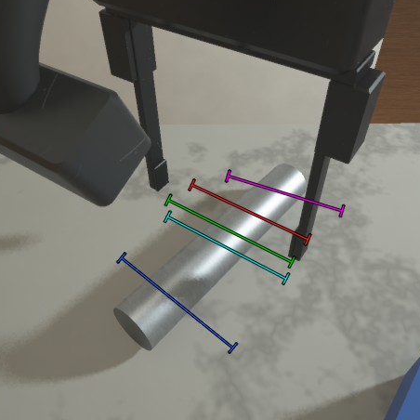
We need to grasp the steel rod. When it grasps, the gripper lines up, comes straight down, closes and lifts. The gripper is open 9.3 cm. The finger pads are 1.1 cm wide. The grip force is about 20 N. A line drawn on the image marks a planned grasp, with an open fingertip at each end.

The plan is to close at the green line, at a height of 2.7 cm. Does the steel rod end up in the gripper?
No.
